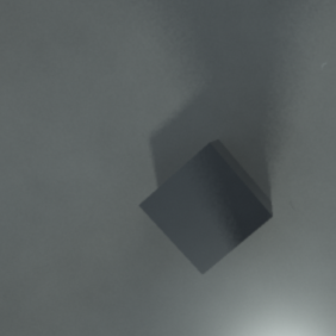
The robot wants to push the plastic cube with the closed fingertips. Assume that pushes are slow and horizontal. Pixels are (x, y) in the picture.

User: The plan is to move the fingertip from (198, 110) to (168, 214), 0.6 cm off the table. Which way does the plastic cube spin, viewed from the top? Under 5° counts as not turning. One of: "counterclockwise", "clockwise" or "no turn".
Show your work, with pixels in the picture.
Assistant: In the picture, it goes mostly down.
The center of mass is at (211, 203). Projected to the push's height, it's at (213, 199).
The push's line passes left of the center of mass.
Pushing down, left of the center of mass, turns it counterclockwise.
Answer: counterclockwise
